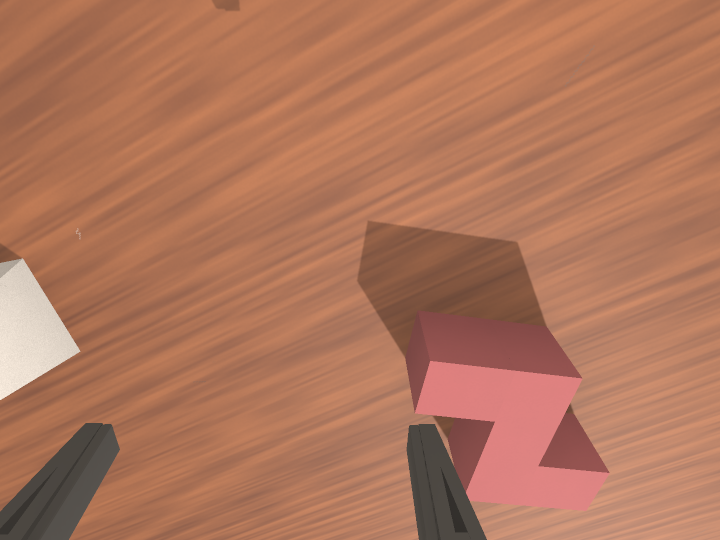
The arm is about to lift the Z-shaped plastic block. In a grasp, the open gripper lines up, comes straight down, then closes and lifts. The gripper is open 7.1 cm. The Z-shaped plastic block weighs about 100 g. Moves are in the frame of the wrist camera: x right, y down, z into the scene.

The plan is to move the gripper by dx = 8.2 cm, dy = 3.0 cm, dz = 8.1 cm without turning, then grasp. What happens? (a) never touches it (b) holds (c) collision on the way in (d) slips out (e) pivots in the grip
b

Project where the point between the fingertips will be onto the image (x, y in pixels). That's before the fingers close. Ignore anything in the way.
(495, 434)
